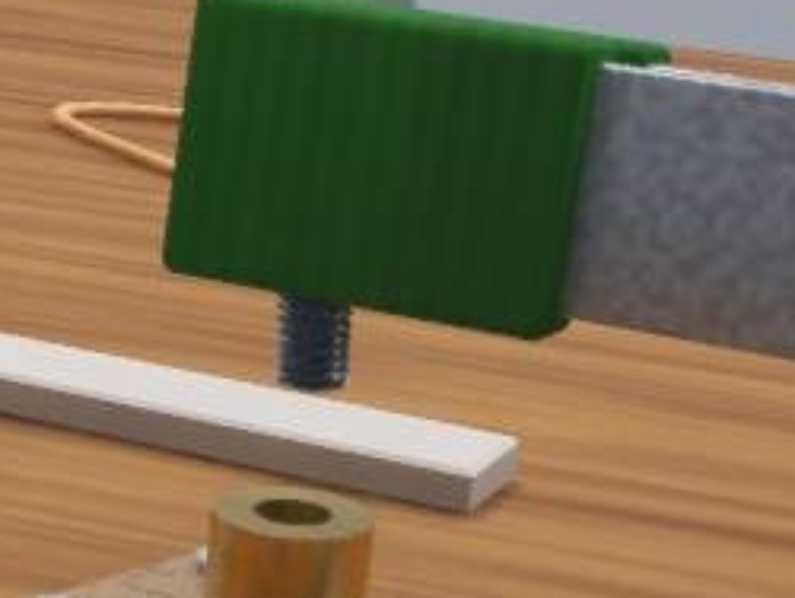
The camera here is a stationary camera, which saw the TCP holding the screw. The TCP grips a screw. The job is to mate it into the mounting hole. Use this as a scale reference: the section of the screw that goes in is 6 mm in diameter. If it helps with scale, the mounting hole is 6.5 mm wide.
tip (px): [312, 382]
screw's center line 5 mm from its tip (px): [314, 321]
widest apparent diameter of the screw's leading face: 73 px
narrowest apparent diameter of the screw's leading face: 24 px
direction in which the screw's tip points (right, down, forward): [0.00, 0.94, 0.34]

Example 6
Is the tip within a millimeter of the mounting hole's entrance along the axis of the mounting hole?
no
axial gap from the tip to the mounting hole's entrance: 11 mm
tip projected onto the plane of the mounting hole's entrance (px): [299, 513]

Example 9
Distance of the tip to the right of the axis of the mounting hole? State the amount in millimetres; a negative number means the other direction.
1

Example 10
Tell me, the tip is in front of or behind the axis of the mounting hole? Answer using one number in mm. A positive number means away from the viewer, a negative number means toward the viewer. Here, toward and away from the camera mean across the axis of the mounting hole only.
0

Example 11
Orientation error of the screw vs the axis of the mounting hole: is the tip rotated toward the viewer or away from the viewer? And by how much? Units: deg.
3.6° away
